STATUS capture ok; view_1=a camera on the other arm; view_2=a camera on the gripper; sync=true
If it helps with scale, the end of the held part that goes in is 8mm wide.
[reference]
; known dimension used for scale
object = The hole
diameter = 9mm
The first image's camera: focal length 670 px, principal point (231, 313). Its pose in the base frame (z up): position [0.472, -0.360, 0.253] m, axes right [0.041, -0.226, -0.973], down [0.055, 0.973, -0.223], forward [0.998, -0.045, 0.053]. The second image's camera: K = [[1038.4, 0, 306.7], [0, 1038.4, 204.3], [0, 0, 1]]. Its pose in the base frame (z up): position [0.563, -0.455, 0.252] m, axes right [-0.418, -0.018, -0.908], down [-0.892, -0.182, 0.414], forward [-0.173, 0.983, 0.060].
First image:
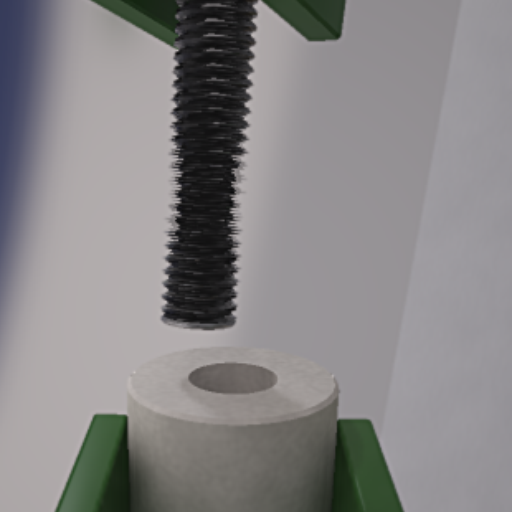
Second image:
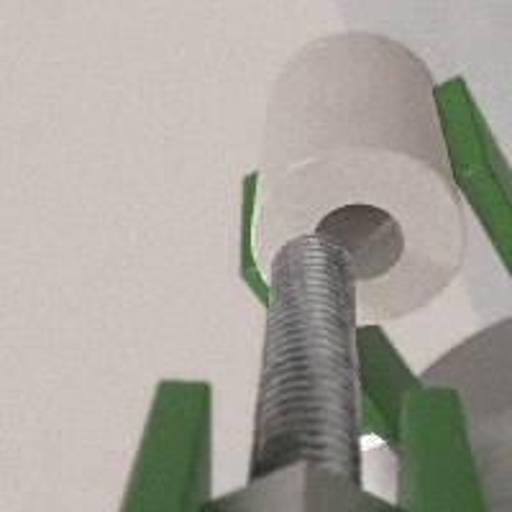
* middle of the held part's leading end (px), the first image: (198, 322)
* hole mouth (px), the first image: (233, 377)
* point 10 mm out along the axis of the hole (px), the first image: (234, 280)
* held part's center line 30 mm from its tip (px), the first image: (216, 11)
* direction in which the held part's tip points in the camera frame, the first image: [-0.07, 0.98, 0.17]
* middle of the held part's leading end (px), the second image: (312, 269)
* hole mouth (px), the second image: (358, 243)
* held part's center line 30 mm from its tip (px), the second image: (304, 485)
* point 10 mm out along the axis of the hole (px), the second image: (360, 305)
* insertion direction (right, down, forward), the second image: [0.02, -0.52, 0.85]
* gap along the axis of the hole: 0.5 cm
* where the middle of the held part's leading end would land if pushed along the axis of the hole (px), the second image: (313, 239)
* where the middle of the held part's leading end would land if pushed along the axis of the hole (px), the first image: (198, 368)

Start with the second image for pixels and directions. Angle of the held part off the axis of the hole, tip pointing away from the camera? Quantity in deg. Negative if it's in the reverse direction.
6.0

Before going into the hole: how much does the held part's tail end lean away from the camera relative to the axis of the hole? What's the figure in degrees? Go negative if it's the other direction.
-6.0

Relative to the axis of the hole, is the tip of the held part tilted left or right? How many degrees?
0.0 degrees

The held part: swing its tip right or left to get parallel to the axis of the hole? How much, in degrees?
0.0 degrees

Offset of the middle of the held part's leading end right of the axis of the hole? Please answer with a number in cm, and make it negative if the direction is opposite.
-0.4

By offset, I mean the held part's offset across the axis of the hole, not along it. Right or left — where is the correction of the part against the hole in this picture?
Right

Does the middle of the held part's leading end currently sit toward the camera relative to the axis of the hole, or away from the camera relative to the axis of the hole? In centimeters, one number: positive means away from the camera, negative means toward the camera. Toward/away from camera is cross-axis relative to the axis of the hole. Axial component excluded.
0.0
